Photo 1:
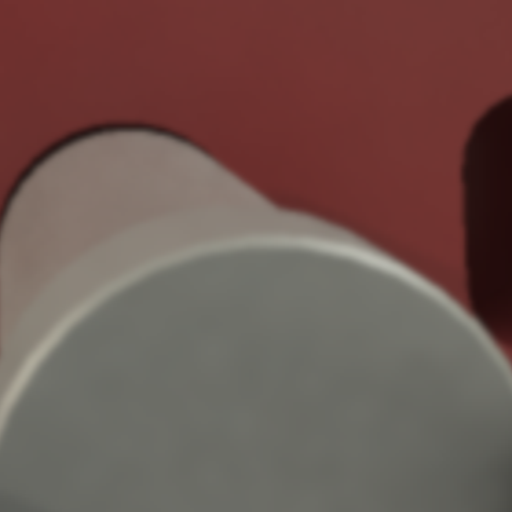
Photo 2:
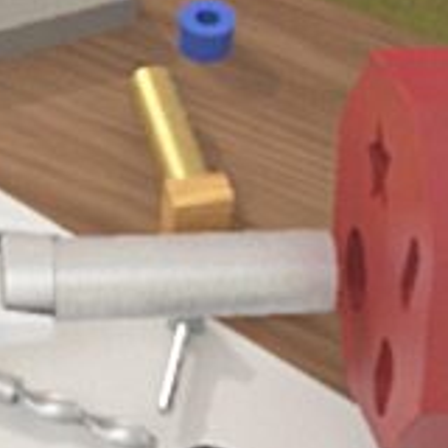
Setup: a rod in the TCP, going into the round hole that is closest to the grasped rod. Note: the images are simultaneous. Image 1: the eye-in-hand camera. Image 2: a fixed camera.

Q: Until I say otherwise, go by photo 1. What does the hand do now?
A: It's lined up and straight, so guide it straight in.
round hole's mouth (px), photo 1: (124, 251)
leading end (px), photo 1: (129, 263)
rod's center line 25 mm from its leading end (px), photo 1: (147, 296)
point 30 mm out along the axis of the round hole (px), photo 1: (143, 288)
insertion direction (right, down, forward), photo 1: [-0.12, -0.10, 0.99]
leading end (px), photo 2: (327, 270)
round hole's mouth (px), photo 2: (355, 269)
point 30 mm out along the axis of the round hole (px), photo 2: (269, 272)
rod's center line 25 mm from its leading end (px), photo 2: (255, 272)
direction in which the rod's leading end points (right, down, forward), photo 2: [1.00, -0.03, 0.08]
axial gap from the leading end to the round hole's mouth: 9.9 mm
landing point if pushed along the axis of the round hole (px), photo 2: (355, 269)
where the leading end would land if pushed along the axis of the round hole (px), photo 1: (124, 252)
